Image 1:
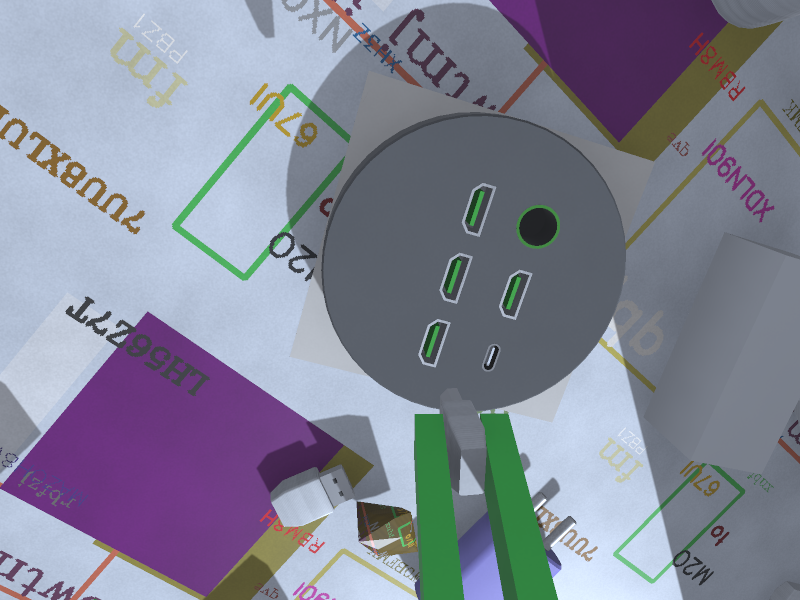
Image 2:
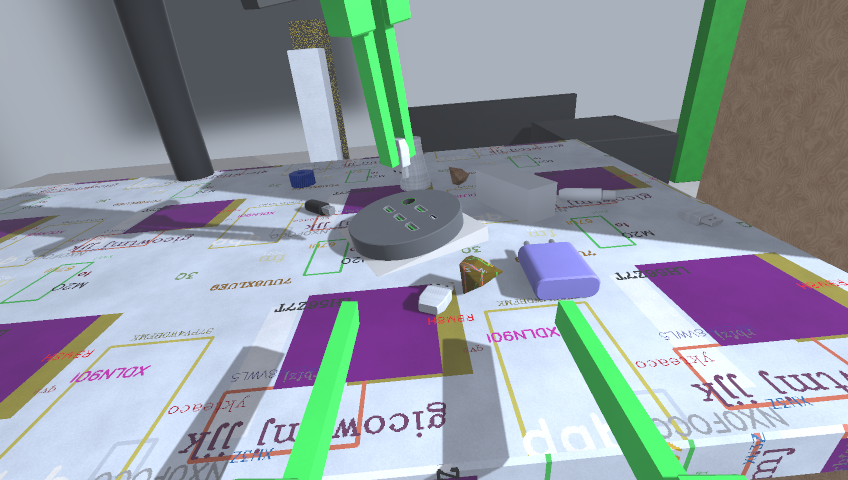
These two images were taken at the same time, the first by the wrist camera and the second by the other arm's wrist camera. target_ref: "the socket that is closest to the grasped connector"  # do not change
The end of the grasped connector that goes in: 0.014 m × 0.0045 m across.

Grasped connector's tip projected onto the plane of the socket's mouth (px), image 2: (413, 228)
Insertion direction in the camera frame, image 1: [-0.07, -0.29, 0.95]
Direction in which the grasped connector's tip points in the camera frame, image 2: [0.09, 0.86, 0.50]
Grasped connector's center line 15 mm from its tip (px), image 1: (460, 441)
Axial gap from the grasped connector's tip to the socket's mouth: 44.1 mm
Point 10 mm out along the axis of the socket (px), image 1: (436, 353)
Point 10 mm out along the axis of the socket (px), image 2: (408, 215)
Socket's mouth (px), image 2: (411, 226)
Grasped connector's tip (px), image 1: (447, 410)

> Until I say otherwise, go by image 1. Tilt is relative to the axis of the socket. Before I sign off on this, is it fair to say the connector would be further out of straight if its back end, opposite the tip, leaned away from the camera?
Yes
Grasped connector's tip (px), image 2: (400, 176)
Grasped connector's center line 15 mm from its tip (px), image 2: (398, 156)
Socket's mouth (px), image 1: (433, 342)
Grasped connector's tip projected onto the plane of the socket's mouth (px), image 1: (429, 351)

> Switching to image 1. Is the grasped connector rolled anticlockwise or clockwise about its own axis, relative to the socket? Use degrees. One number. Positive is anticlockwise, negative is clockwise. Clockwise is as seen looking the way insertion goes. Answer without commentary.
17

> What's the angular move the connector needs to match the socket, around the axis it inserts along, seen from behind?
17 degrees clockwise

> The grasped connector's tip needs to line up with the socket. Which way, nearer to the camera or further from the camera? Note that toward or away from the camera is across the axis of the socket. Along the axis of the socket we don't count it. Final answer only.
Nearer

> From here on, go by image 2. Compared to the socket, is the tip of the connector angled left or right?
Left.

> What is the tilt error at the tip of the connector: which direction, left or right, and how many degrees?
Left, 6°
